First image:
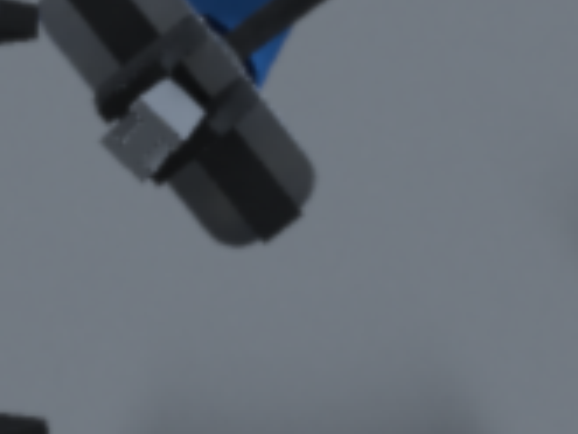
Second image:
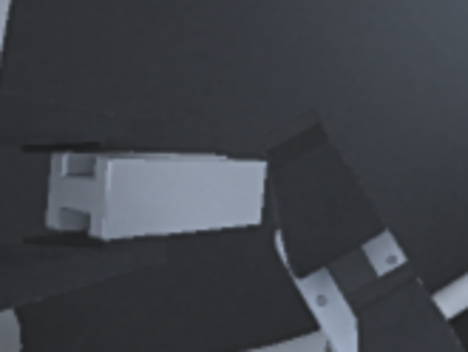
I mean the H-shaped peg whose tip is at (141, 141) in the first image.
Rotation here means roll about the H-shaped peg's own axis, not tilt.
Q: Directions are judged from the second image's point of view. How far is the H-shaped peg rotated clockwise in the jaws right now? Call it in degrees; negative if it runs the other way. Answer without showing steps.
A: 8
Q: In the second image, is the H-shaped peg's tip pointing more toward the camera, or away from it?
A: away
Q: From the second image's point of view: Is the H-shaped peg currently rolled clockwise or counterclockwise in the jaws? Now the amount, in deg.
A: 8° clockwise
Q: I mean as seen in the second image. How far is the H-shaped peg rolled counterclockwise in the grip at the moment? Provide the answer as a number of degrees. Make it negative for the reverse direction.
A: -8
